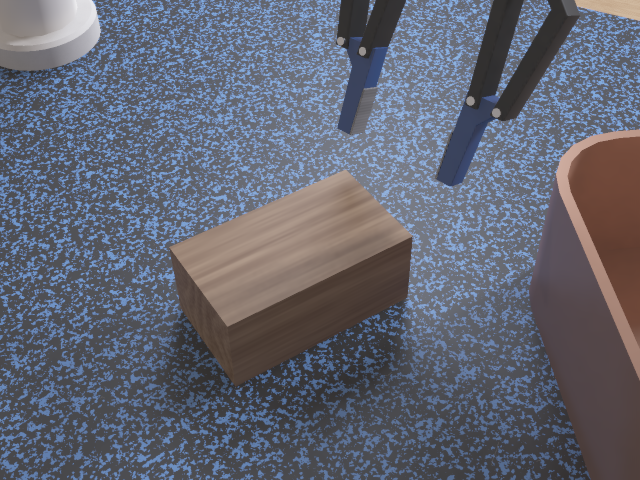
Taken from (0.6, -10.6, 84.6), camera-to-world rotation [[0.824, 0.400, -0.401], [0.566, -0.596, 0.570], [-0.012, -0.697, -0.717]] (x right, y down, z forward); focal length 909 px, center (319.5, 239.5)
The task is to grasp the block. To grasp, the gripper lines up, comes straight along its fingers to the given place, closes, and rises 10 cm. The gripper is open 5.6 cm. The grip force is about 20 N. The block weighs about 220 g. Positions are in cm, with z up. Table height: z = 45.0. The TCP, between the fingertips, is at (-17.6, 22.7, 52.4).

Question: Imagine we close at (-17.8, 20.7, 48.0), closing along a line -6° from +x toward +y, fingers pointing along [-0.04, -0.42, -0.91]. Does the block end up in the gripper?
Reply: No.
